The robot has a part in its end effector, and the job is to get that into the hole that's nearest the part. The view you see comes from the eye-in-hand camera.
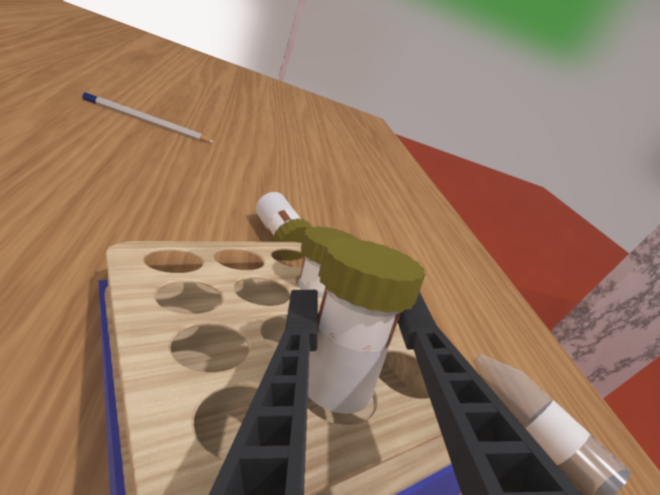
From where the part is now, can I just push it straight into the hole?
Yes. It's lined up and straight, so push it straight in.
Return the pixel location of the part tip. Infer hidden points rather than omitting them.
(336, 387)
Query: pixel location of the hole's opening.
(337, 390)
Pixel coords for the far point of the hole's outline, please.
(344, 366)
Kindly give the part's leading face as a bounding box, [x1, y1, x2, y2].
[304, 366, 367, 412]
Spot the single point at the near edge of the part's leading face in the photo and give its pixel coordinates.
(328, 409)
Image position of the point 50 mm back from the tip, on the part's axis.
(372, 267)
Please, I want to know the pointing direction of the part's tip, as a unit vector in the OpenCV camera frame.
[-0.23, 0.92, 0.32]
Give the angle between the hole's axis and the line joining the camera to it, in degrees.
49°
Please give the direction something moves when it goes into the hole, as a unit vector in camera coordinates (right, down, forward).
[-0.24, 0.90, 0.35]
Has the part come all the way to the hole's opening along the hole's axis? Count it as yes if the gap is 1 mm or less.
Yes
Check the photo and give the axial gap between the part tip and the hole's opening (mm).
0.6 mm
